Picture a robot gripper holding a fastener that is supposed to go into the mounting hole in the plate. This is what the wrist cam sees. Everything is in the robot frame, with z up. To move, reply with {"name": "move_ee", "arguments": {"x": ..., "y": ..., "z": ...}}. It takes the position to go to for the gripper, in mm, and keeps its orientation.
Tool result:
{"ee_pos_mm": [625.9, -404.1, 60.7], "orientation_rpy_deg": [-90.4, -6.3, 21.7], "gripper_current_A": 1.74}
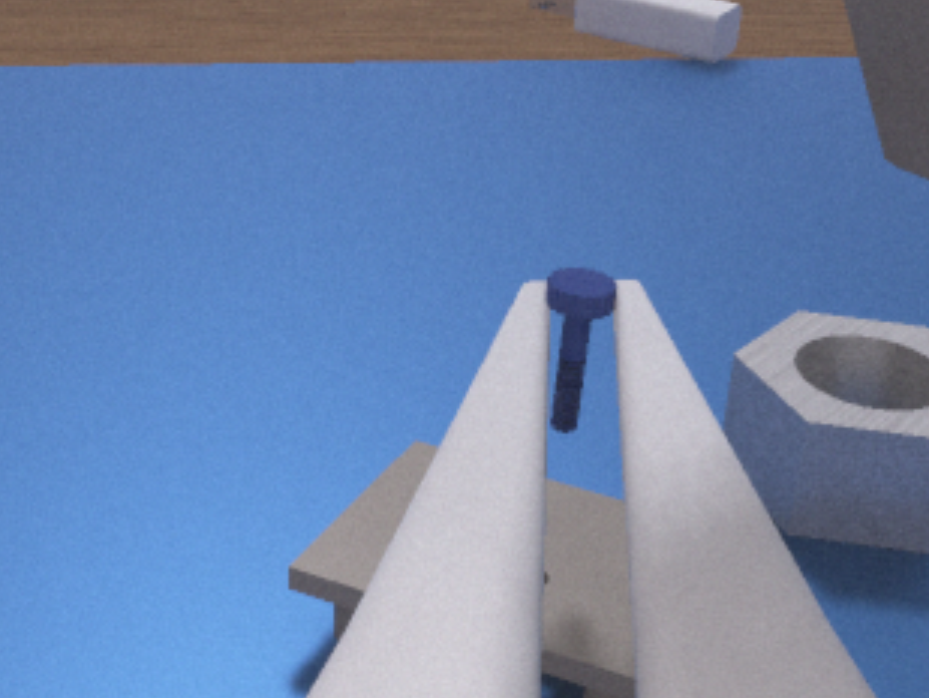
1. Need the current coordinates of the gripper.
[625.9, -404.1, 60.7]

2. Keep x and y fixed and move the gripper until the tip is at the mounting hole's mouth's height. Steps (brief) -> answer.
Now at [625.9, -404.1, 60.7]
Move by [0.0, 0.0, -16.1]
x: 625.9 + 0.0 = 625.9
y: -404.1 + 0.0 = -404.1
z: 60.7 - 16.1 = 44.6
Final answer: {"name": "move_ee", "arguments": {"x": 625.9, "y": -404.1, "z": 44.6}}

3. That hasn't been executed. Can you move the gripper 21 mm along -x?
{"name": "move_ee", "arguments": {"x": 604.9, "y": -404.1, "z": 60.7}}
